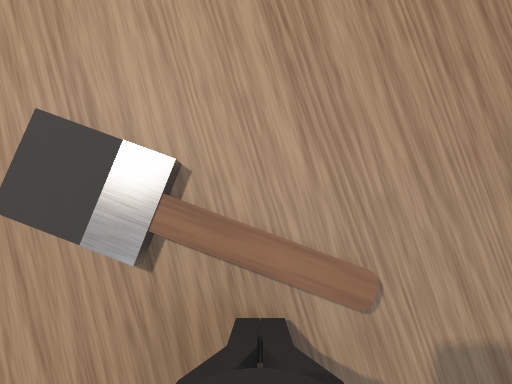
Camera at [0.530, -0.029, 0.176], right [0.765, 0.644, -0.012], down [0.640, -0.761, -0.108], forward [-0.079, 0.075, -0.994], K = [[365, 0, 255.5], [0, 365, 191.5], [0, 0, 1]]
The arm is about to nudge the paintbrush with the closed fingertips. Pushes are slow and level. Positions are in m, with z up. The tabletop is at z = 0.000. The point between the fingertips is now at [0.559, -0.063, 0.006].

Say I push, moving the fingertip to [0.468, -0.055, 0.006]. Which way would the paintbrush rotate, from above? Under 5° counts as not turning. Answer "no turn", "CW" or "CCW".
no turn

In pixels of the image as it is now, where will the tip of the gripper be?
[123, 189]
